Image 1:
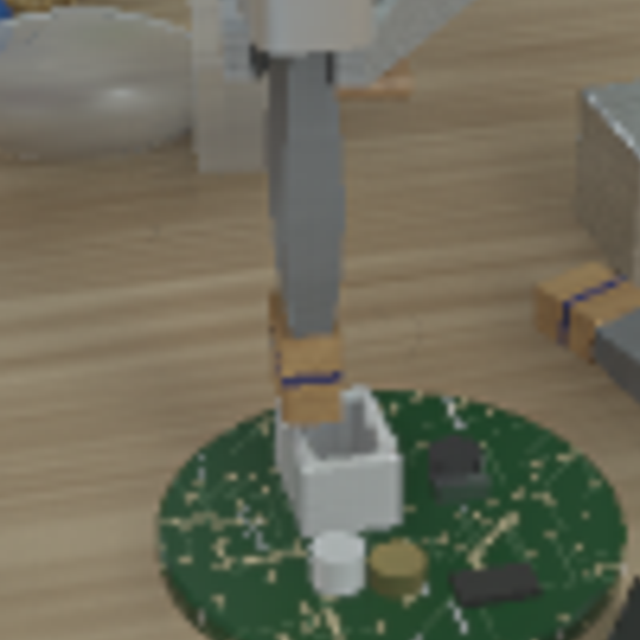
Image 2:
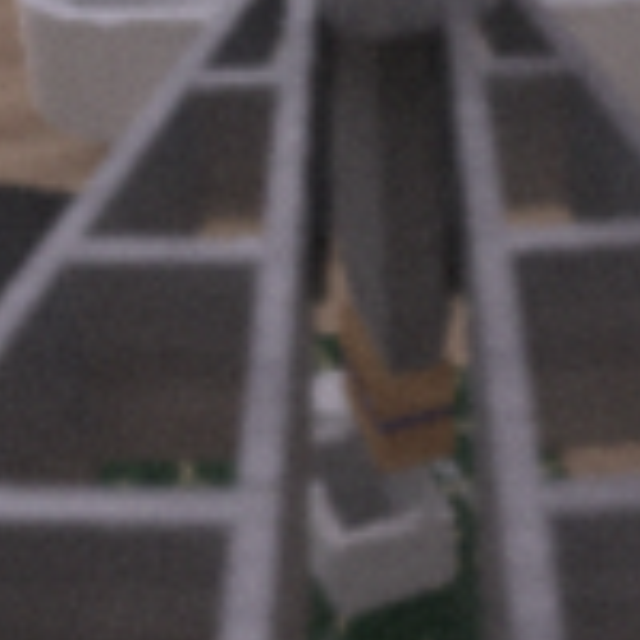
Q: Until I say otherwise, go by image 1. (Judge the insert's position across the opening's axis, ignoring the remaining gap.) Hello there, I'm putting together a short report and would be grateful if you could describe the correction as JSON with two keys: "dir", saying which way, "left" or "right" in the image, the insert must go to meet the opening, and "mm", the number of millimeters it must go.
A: {"dir": "right", "mm": 3.4}

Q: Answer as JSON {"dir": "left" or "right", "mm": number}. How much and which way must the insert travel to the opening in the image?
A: {"dir": "right", "mm": 3.4}

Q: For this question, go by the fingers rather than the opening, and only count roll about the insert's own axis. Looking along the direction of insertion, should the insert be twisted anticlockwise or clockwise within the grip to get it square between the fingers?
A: clockwise

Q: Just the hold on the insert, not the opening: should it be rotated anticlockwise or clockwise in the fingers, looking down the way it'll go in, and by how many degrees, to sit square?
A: Clockwise, 18°

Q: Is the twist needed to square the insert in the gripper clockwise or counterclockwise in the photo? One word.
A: clockwise
